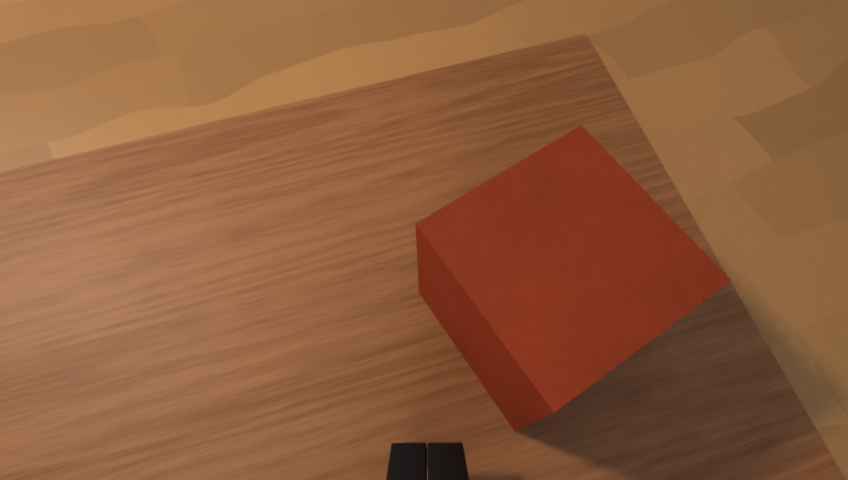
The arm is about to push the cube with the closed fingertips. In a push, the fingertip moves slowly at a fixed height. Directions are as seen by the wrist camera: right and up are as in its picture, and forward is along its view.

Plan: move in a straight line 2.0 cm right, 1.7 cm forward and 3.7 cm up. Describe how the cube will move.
It slides, and turns clockwise by about 10° (seen from above).
